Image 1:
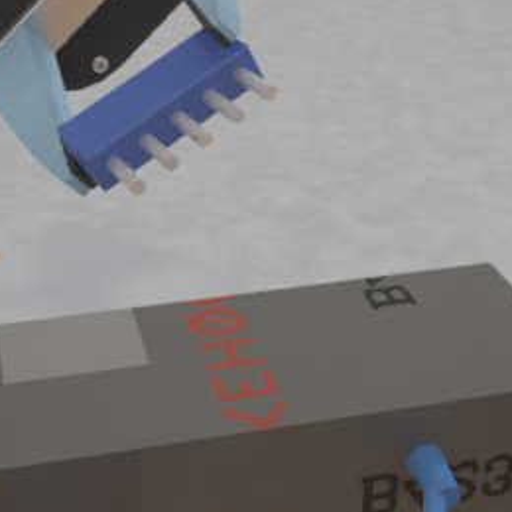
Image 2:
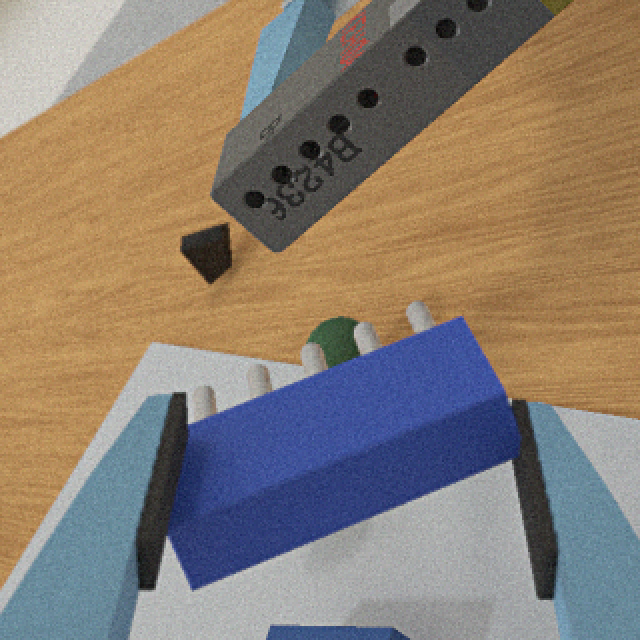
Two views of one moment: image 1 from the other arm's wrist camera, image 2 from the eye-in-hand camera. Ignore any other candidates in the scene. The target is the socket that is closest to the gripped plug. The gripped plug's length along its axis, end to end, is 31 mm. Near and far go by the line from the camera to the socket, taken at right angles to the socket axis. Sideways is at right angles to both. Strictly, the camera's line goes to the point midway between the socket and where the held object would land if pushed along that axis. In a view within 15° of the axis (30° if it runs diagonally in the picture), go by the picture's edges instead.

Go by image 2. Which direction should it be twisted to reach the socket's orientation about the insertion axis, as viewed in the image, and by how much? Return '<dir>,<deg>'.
counterclockwise,27

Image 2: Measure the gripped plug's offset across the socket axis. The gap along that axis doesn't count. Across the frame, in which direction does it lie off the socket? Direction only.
right

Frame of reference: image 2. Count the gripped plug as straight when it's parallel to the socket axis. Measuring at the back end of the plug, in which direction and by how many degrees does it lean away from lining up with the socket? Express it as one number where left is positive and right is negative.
-10°

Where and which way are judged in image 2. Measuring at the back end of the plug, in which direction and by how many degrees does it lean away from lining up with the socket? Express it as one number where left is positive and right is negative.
-10°

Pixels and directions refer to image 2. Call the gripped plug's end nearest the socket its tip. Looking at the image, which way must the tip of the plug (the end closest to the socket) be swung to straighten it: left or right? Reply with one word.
right

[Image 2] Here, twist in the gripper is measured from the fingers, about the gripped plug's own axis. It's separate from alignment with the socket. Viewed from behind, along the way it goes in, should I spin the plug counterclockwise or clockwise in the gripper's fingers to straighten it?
clockwise

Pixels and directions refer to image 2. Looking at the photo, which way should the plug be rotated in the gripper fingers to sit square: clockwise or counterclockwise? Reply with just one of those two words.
clockwise

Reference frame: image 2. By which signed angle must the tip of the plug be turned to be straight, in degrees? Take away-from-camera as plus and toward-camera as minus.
-8°

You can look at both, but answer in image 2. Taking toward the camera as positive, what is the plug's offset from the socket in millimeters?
1.3 mm

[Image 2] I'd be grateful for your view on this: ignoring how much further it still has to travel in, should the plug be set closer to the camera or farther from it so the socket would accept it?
farther

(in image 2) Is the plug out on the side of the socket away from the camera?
No
